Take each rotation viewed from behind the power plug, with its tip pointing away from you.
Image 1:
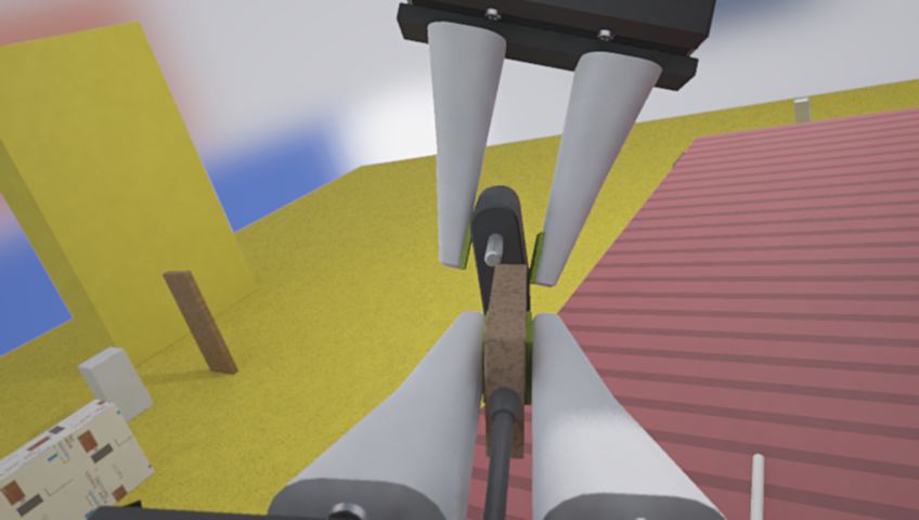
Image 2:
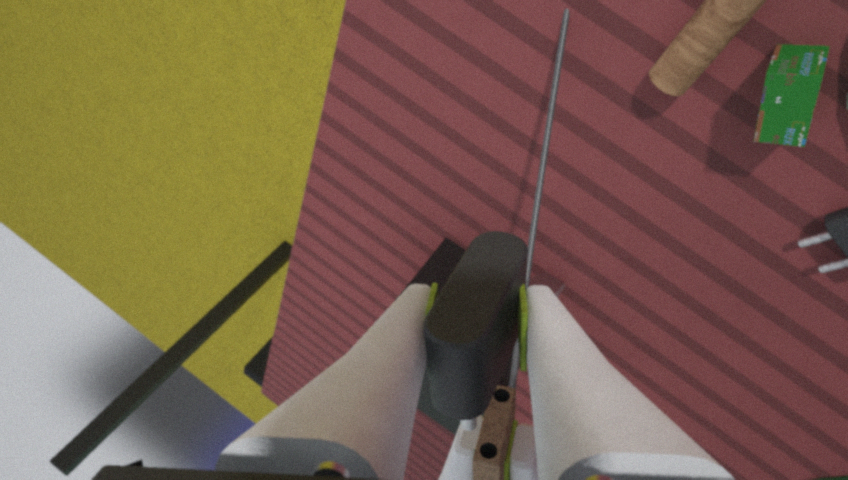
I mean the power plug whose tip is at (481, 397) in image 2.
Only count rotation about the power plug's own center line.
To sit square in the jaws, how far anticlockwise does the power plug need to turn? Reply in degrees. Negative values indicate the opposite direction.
19

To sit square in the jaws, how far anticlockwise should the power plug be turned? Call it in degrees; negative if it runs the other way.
19
